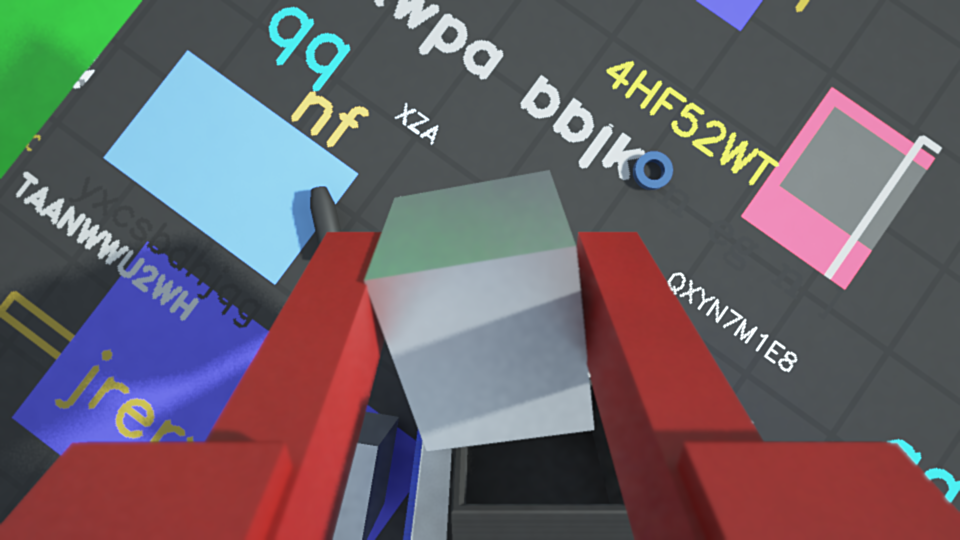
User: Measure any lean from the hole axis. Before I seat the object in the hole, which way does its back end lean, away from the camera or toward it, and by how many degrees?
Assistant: Toward the camera, by 1.6 degrees.

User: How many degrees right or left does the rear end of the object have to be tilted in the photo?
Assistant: 10.6° right.

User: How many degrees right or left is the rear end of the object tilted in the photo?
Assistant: 10.6° left.

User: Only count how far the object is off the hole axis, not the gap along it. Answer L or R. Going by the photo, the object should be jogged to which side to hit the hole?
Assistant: R

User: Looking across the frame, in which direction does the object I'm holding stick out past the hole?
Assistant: To the left.

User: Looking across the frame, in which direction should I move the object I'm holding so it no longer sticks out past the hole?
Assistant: To the right.

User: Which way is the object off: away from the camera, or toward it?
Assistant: away
